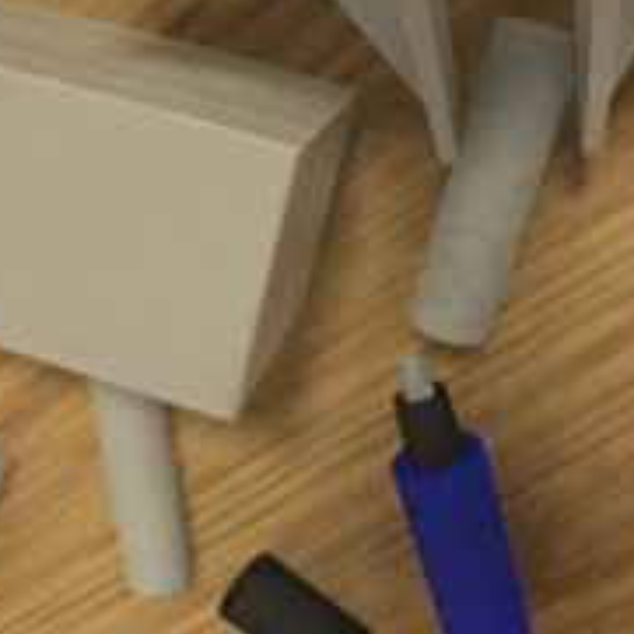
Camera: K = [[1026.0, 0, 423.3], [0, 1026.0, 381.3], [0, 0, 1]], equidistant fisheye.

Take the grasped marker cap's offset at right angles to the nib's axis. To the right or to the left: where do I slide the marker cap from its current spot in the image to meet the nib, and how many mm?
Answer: To the left, 7.5 mm
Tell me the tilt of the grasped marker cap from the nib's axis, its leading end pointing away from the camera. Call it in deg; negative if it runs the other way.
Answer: 8
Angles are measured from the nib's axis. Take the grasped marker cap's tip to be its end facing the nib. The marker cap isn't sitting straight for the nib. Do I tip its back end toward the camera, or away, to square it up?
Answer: Away
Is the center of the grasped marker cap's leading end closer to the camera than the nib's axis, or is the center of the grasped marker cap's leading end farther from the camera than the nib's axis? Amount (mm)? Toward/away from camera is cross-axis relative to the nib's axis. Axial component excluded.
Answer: 1.6 mm closer
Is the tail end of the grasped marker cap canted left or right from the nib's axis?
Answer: right
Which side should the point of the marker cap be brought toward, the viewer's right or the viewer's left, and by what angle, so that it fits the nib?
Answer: The viewer's right, 30°
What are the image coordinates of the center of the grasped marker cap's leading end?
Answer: (446, 325)
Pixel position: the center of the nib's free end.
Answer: (407, 352)
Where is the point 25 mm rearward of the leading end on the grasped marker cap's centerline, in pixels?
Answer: (491, 186)
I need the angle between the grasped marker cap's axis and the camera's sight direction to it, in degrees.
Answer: 66
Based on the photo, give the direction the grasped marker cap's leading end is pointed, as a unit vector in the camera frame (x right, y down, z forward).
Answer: [-0.27, 0.84, 0.46]
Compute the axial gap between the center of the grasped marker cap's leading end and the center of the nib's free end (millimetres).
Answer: 3.4
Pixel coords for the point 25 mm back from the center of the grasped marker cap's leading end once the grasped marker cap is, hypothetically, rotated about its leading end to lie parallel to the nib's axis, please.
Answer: (408, 181)
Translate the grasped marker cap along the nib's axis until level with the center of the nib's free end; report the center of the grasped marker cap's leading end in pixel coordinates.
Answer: (451, 343)
